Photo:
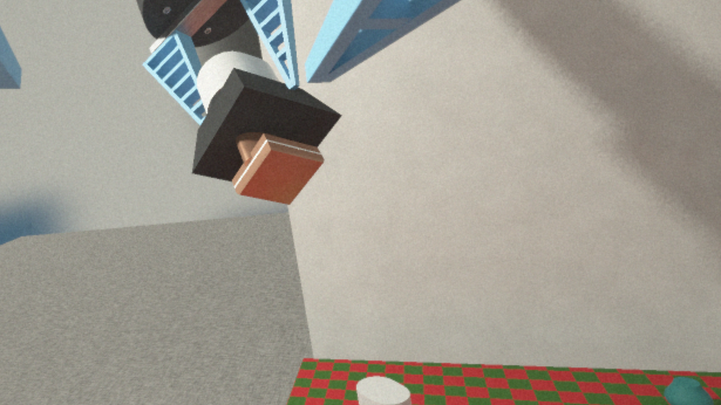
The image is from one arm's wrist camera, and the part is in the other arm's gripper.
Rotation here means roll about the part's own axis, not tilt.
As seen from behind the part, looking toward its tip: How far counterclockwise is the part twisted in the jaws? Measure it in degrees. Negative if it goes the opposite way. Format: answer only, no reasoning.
-15
